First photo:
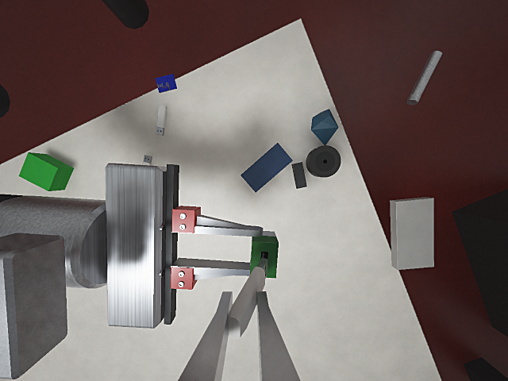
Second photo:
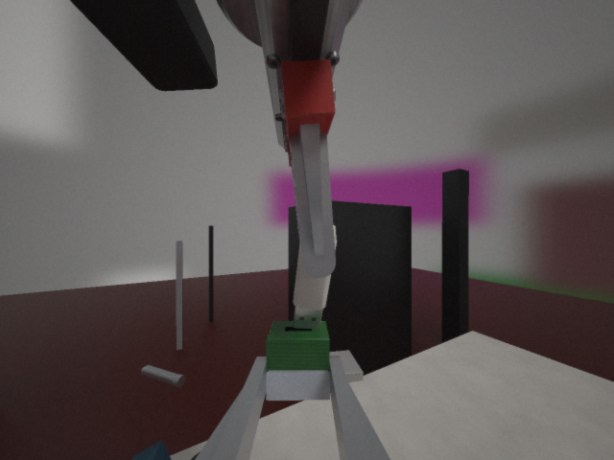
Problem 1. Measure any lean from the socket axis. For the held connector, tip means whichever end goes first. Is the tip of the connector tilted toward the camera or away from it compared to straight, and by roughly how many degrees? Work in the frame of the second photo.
Away from the camera, 20°

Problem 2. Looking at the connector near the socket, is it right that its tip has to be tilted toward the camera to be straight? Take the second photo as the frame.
Yes

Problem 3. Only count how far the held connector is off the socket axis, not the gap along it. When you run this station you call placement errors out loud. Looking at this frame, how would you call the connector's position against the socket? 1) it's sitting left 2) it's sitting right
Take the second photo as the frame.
2

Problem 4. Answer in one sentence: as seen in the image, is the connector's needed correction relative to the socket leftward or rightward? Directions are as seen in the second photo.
Its needed correction is leftward.

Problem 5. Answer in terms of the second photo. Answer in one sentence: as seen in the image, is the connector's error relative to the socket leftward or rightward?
Its error is rightward.

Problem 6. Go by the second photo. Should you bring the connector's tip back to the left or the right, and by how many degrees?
The right, 6°
